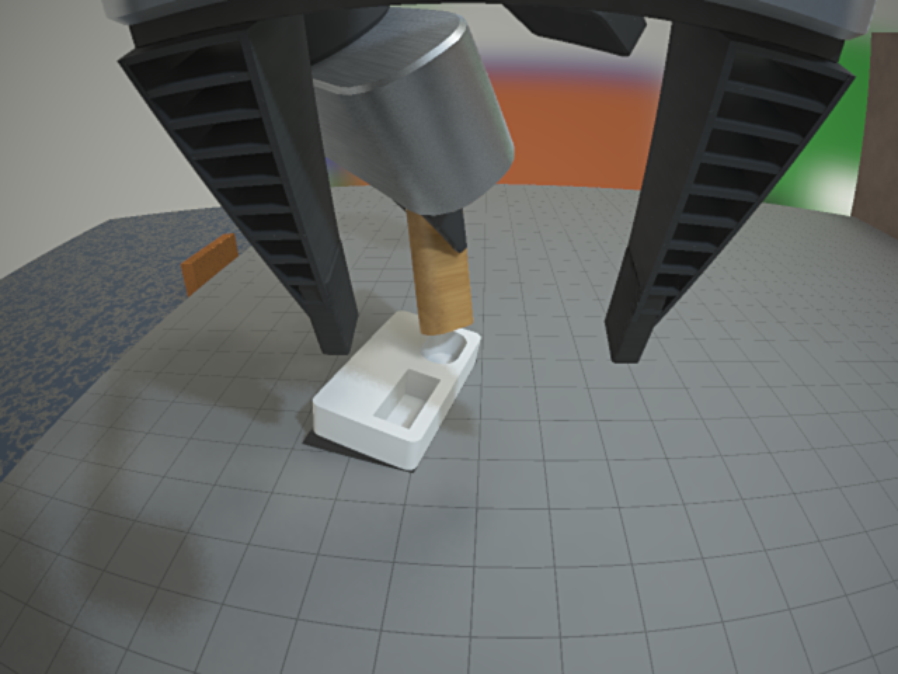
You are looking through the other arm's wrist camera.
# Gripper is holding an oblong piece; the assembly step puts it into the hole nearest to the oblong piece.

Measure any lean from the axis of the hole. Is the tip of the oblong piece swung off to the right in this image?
Yes.
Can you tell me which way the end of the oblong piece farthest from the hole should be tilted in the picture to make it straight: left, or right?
Right
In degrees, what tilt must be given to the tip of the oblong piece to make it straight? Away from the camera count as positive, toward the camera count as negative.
+13°
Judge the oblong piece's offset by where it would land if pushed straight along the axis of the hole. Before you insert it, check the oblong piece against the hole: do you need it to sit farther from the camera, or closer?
Farther
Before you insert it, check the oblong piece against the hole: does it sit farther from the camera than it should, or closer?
Closer
